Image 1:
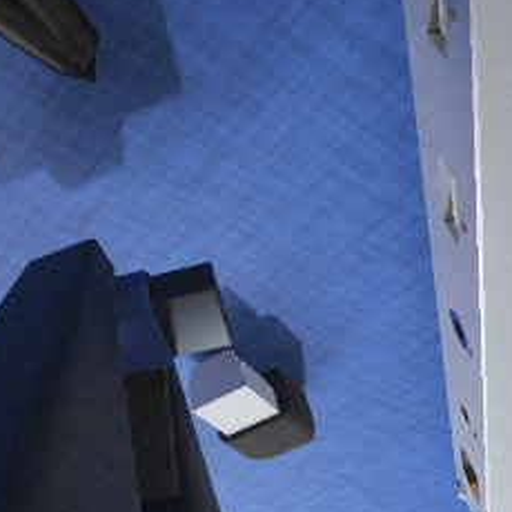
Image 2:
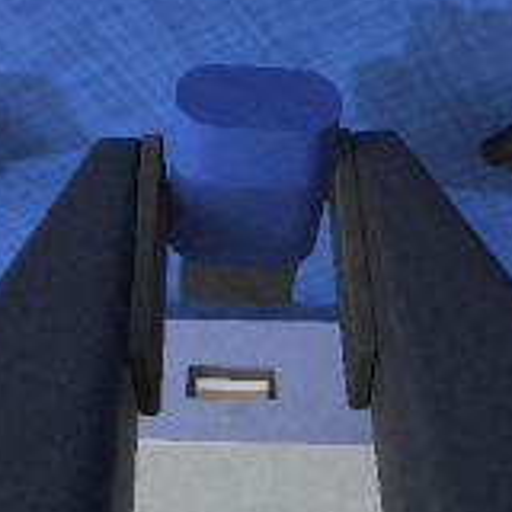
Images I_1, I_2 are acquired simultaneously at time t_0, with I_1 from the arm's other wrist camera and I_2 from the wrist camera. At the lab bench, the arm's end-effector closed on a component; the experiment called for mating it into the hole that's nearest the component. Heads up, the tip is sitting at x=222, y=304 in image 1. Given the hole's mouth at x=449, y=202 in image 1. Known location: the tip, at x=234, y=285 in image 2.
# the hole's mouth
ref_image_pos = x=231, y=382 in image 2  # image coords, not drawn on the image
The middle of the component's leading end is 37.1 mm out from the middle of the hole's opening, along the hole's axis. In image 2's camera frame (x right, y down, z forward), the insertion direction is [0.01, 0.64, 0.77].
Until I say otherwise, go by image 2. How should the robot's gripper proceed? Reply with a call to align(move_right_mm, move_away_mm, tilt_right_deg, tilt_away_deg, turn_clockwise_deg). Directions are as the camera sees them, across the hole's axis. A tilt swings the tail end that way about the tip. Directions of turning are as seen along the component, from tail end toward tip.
align(-1.4, 5.8, -7, -3, 3)

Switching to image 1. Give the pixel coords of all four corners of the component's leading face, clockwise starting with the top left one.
x=210, y=259, x=228, y=319, x=233, y=346, x=214, y=286

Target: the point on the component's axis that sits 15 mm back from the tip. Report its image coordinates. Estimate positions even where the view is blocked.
x=133, y=324

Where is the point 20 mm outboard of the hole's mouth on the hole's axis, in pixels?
x=319, y=249

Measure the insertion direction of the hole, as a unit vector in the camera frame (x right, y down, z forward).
[0.90, -0.32, -0.28]

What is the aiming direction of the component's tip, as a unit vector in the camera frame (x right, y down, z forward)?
[0.95, -0.21, -0.24]

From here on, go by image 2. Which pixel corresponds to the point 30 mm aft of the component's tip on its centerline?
x=256, y=118

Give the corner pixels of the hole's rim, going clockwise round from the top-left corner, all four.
x=187, y=364, x=276, y=366, x=276, y=400, x=185, y=398

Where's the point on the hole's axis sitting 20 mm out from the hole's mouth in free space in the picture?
x=226, y=317

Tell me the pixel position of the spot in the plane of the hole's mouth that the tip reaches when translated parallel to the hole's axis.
x=241, y=414

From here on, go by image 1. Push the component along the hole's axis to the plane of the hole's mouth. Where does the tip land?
x=463, y=218
